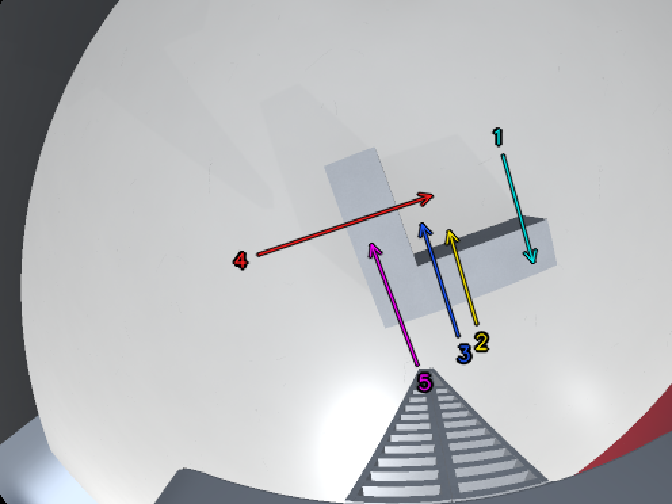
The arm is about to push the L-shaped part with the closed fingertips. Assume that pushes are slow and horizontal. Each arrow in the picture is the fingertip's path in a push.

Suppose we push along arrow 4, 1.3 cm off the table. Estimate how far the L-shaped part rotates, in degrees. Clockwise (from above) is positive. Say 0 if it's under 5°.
35
